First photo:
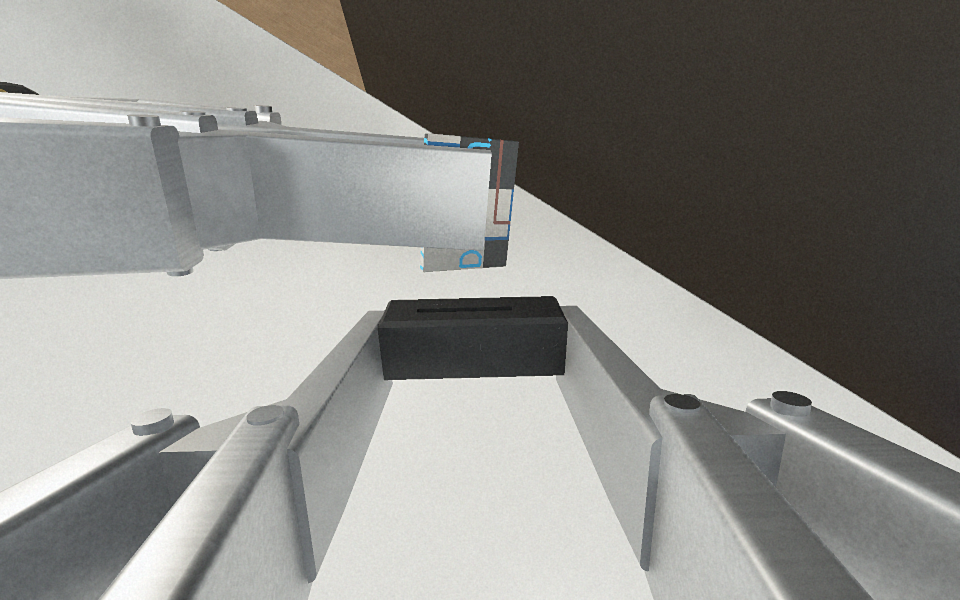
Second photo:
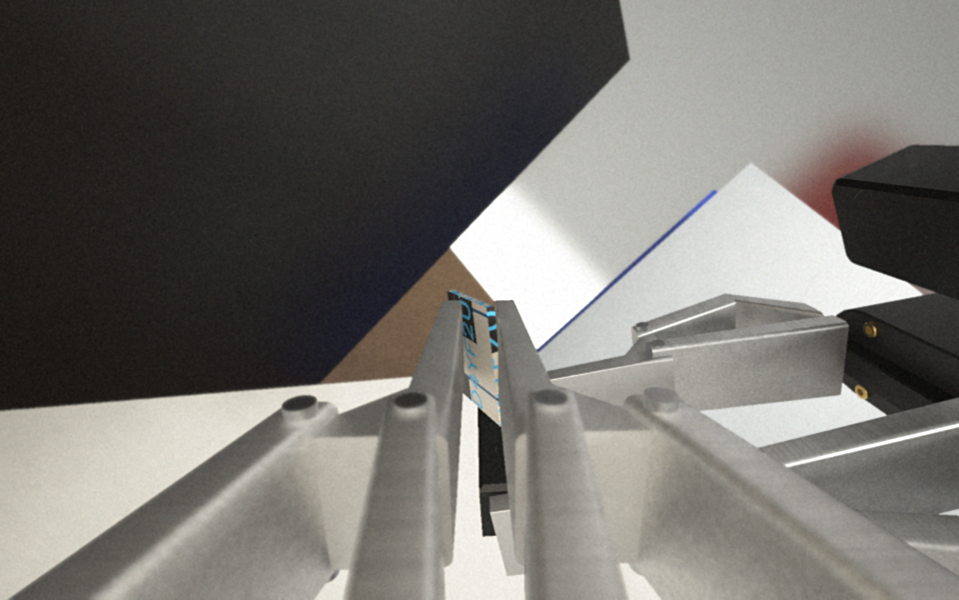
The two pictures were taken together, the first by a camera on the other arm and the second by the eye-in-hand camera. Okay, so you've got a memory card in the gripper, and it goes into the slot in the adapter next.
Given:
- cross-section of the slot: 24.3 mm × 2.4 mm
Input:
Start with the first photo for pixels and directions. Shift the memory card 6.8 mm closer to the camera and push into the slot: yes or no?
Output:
No. Swing the memory card's back end 6° left and 3° closer to the camera, pivoting on its leading end. Roll it 27° clockwise, as seen from its back end. Then make that move, and slide it straight in.
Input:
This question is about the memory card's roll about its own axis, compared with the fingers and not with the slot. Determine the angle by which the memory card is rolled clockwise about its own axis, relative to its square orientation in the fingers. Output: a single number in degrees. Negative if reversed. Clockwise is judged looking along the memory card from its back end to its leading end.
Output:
-27
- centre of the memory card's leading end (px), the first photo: [464, 268]
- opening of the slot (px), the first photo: [464, 309]
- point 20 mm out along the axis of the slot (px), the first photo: [462, 232]
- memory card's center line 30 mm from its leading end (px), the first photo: [473, 146]
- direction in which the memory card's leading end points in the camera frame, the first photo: [-0.08, 0.93, 0.35]
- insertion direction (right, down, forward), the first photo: [0.02, 0.91, 0.40]
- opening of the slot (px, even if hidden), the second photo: [507, 431]
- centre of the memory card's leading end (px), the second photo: [482, 407]
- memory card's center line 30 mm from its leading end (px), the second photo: [469, 305]
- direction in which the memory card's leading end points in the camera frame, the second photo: [0.12, 0.95, 0.28]
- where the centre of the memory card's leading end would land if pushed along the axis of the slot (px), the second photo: [484, 432]
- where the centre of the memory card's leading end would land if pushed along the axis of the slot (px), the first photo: [465, 299]
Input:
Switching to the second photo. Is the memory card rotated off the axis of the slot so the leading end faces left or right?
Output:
right
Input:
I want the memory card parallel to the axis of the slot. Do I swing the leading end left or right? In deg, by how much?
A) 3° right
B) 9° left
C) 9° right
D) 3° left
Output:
D
